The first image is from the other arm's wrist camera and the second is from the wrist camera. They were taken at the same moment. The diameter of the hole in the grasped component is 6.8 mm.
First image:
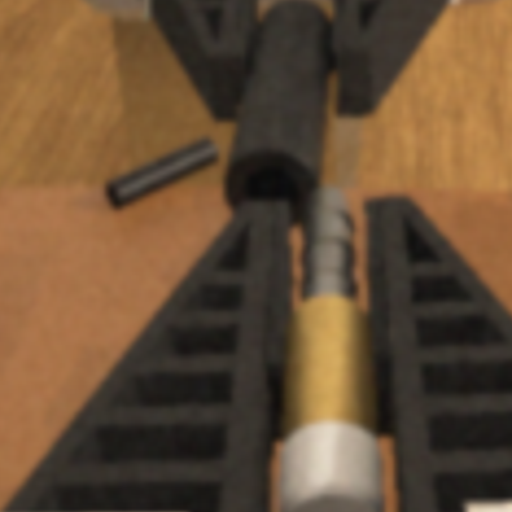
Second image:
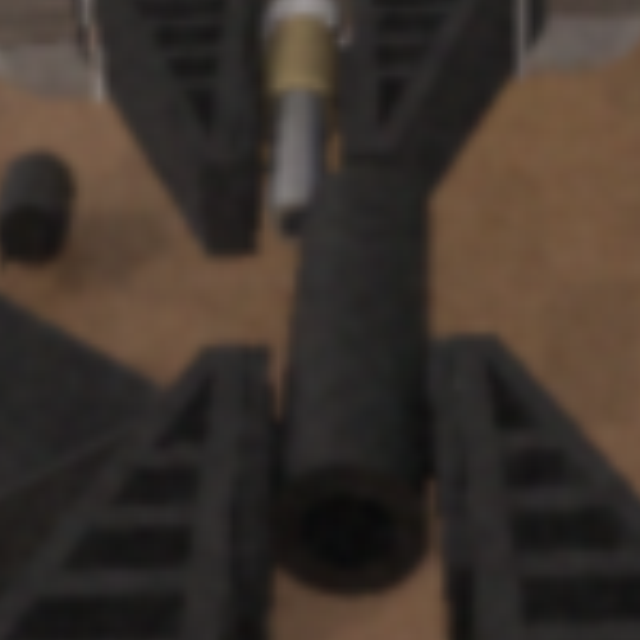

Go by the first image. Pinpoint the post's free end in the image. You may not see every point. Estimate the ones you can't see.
[327, 204]

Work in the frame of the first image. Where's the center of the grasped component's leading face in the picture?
[271, 191]

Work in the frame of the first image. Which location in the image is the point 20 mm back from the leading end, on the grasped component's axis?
[283, 114]

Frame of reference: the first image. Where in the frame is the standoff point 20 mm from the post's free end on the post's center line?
[326, 126]

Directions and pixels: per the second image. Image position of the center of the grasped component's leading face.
[367, 220]

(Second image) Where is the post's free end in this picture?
[296, 223]

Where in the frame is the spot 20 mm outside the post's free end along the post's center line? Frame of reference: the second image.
[292, 334]

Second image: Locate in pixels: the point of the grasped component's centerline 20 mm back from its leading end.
[360, 331]

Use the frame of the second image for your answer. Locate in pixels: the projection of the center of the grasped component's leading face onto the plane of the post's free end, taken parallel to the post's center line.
[367, 210]

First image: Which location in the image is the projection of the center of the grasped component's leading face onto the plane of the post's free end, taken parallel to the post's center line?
[270, 199]

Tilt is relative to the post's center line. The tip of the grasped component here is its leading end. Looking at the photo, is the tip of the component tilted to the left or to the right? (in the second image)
To the right.

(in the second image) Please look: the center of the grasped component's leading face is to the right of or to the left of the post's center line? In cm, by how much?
right, 0.7 cm

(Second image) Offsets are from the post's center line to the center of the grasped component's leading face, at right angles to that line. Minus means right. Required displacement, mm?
7 mm
